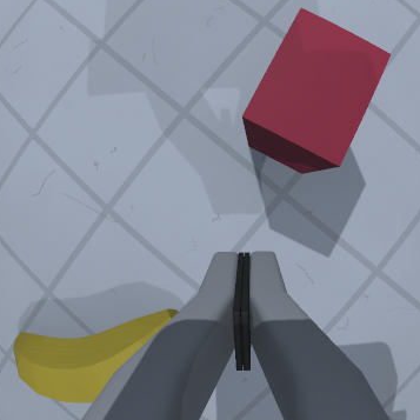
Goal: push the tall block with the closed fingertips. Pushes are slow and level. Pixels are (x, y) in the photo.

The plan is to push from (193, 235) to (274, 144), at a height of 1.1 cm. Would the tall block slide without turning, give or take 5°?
Yes
